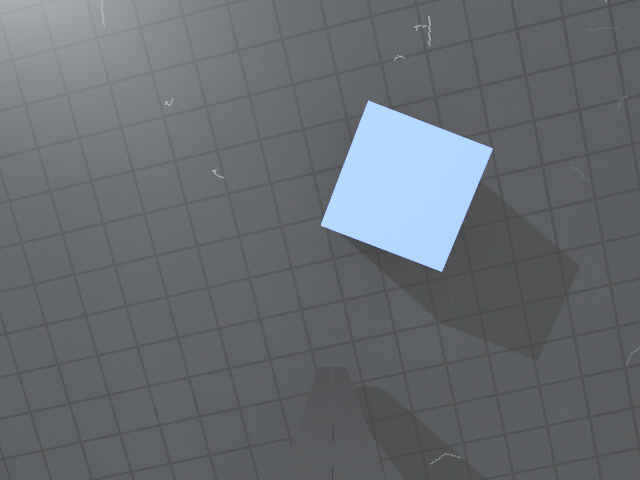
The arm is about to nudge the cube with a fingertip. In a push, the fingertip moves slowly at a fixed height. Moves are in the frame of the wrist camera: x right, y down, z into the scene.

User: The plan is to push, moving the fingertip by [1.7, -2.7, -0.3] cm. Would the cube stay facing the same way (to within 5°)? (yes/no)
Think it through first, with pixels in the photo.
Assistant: The push goes from [332, 376] to [420, 242].
In the photo, it goes mostly up.
The center of mass is at [396, 188]. Projected to the push's height, it's at [392, 189].
The push's line passes right of the center of mass.
Pushing up, right of the center of mass, turns it counterclockwise.
Answer: no

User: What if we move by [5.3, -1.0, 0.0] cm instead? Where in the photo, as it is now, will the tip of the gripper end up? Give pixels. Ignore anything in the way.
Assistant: [592, 326]

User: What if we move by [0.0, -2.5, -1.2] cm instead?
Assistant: [334, 254]

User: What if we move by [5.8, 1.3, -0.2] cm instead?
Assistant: [620, 445]
